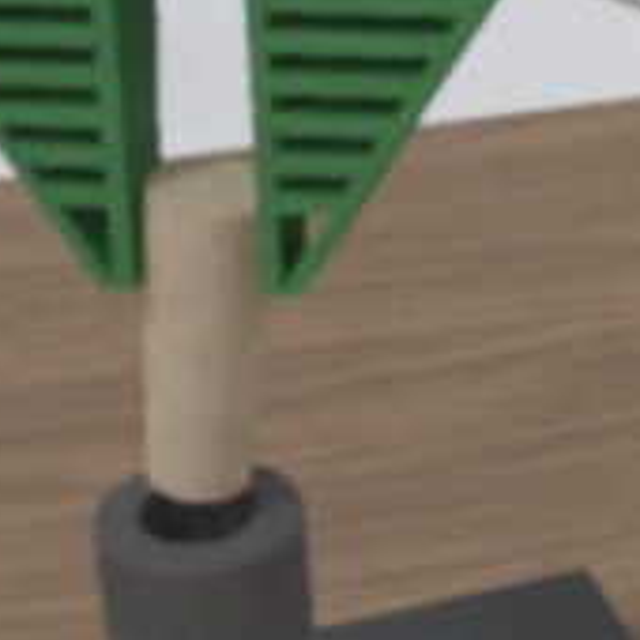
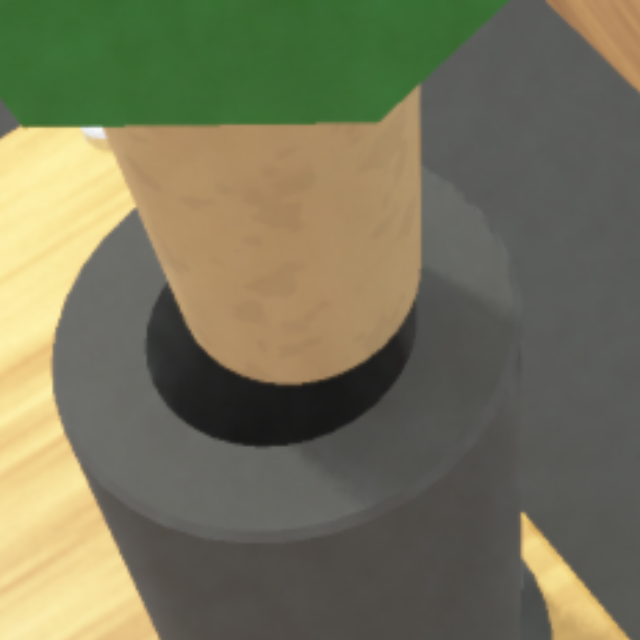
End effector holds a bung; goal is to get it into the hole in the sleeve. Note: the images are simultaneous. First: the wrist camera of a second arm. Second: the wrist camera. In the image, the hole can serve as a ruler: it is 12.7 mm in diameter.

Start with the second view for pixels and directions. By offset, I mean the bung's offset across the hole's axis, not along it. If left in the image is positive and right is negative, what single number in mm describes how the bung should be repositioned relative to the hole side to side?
+1 mm
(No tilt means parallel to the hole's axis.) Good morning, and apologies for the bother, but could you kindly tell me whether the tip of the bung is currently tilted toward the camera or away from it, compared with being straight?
Away
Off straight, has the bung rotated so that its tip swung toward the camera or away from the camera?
Away from the camera
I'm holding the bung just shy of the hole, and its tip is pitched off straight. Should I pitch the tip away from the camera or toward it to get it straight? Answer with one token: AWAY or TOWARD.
TOWARD
